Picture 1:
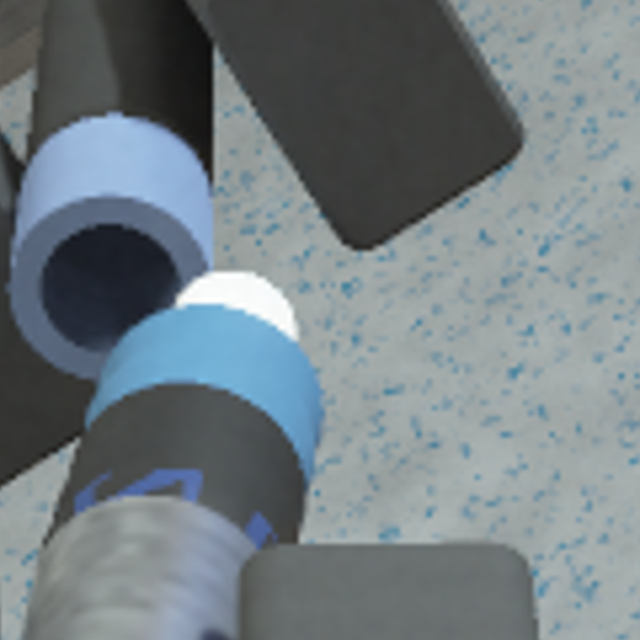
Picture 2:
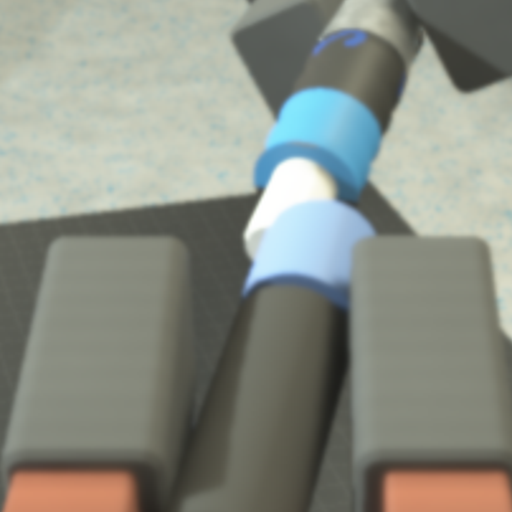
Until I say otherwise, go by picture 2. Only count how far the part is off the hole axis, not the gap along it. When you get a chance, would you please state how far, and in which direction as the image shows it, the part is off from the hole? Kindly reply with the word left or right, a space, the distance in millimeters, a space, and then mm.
left 3 mm

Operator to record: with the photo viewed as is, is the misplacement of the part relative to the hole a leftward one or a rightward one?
Leftward

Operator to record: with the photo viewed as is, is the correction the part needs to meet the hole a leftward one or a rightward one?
Rightward

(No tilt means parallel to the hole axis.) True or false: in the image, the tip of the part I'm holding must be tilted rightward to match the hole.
True

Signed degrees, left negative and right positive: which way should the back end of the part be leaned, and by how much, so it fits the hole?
-3.6°

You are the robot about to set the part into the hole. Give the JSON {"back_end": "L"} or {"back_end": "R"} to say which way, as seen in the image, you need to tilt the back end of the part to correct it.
{"back_end": "L"}

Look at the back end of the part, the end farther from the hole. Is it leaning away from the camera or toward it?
Toward it

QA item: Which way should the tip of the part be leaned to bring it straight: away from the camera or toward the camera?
The tip should be leaned 5.6° toward the camera.

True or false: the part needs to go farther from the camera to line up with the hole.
False
